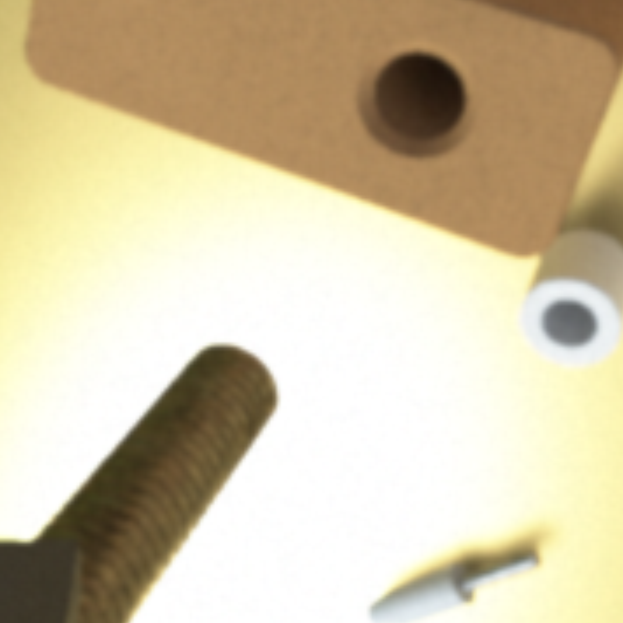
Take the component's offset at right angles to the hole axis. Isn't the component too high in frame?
No

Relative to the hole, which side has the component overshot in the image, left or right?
Left

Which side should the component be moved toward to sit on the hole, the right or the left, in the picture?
right

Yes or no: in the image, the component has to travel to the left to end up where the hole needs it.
No
